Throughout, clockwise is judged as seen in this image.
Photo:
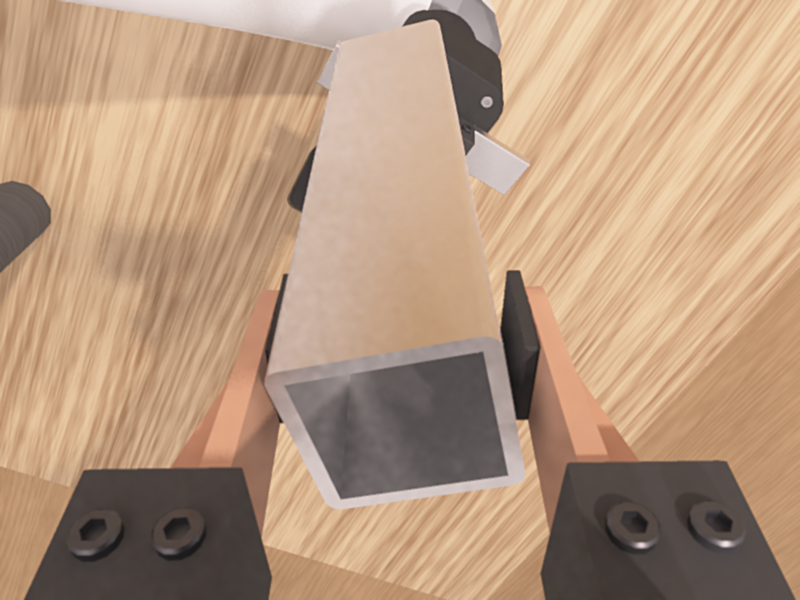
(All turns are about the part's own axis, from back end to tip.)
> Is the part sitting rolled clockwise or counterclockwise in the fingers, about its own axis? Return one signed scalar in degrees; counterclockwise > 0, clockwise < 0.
12
